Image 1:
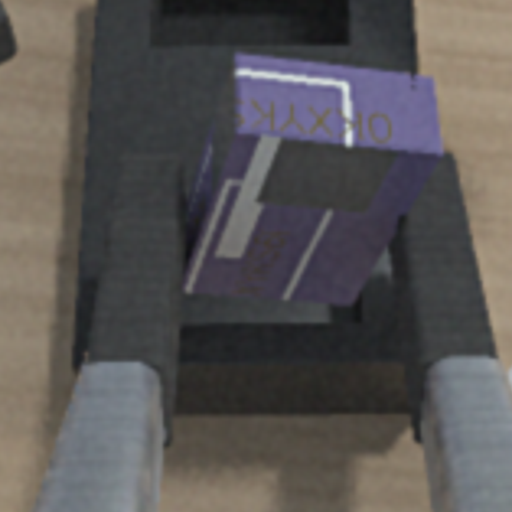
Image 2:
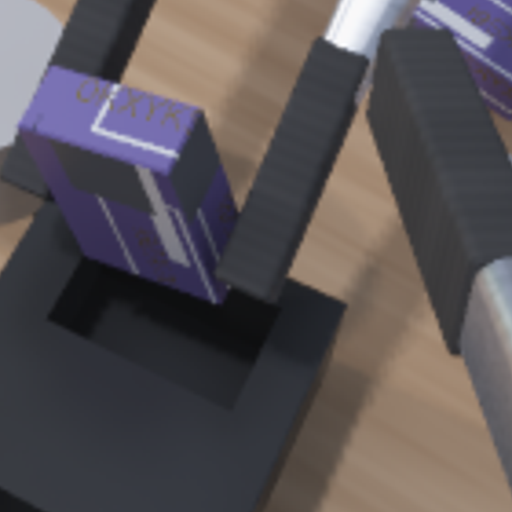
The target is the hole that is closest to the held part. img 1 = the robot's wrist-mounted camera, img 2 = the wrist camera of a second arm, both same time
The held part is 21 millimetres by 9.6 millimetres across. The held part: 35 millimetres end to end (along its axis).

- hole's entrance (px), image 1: (249, 259)
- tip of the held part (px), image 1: (264, 264)
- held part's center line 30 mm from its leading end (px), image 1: (327, 127)
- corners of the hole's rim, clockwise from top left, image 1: (142, 200), (357, 198), (362, 322), (136, 324)
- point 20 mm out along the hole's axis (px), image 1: (246, 194)
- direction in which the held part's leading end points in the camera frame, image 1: [-0.23, 0.56, 0.80]
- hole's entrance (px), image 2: (163, 313)
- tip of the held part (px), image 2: (167, 251)
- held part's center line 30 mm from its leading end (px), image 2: (116, 136)
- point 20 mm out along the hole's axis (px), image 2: (169, 245)
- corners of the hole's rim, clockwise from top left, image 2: (101, 224), (281, 308), (231, 411), (45, 319)
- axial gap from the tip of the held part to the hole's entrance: 9.4 mm
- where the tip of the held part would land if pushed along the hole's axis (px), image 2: (164, 282)
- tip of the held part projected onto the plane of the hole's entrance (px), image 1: (265, 291)

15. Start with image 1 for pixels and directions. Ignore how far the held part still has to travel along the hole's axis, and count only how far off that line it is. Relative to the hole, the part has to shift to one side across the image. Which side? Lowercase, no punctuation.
left

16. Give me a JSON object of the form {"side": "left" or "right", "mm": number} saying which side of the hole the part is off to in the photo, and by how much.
{"side": "right", "mm": 1.9}

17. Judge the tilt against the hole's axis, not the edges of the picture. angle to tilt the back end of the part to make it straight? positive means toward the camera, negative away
+6°

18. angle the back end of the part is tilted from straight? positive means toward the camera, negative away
-6°

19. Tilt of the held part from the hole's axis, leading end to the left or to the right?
left

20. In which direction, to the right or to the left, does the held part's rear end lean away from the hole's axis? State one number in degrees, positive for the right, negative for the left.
+13

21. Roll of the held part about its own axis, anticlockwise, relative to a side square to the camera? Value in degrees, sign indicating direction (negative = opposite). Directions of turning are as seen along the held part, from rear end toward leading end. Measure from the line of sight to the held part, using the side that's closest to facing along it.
+23

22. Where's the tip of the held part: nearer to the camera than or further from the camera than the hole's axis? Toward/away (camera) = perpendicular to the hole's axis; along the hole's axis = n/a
nearer

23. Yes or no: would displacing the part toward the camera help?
No

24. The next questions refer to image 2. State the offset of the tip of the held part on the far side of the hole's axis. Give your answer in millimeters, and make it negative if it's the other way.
+4.9

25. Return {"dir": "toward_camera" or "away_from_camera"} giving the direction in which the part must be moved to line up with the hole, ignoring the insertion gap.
{"dir": "toward_camera"}
